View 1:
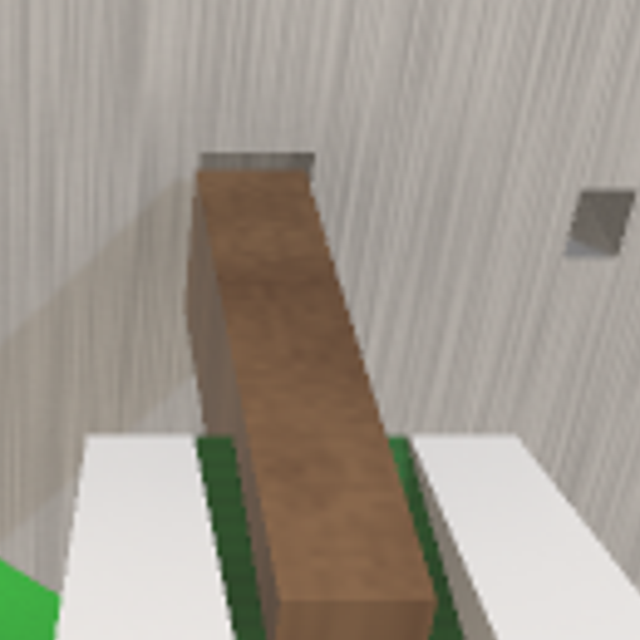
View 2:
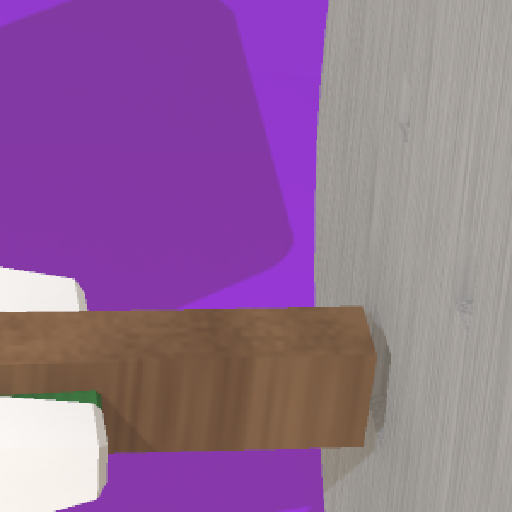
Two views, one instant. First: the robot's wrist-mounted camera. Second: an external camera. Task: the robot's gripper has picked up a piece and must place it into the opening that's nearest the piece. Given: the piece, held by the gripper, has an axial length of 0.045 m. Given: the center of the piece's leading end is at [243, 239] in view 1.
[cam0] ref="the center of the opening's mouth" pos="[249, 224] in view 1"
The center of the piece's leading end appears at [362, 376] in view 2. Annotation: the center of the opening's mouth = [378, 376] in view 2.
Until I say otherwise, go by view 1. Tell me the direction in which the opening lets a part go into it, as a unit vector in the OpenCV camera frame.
[0.00, -0.66, 0.75]

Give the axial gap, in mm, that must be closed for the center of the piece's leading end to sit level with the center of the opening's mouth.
1.4 mm

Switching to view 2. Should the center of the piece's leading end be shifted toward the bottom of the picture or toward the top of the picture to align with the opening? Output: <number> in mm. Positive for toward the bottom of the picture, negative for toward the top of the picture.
0.1

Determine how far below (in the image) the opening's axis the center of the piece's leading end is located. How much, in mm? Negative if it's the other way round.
-0.1

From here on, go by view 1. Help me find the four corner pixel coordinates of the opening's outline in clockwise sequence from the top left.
[199, 152], [315, 152], [295, 291], [187, 291]

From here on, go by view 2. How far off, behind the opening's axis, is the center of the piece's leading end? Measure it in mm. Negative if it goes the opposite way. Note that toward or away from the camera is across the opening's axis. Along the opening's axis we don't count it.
0.7

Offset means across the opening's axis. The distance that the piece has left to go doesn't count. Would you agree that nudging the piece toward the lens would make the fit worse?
No

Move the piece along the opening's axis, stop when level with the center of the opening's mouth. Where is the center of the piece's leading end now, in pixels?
[377, 375]

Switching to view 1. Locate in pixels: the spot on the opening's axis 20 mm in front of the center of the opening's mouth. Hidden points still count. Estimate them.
[284, 393]

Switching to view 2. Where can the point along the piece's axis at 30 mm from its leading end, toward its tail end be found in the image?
[58, 383]

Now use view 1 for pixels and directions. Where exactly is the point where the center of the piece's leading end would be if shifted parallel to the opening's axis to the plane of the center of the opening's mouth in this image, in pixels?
[240, 229]

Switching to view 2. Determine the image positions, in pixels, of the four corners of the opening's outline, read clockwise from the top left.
[375, 302], [391, 356], [381, 449], [366, 395]

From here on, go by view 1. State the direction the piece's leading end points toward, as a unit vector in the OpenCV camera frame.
[0.00, -0.62, 0.78]

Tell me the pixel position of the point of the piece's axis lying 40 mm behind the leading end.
[328, 617]

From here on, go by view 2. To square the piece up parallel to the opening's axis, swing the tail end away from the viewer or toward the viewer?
away

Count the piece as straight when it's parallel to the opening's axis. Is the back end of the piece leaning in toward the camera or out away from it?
toward

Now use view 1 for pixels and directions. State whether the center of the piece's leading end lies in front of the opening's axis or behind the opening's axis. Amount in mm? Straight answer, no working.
behind, 0.2 mm
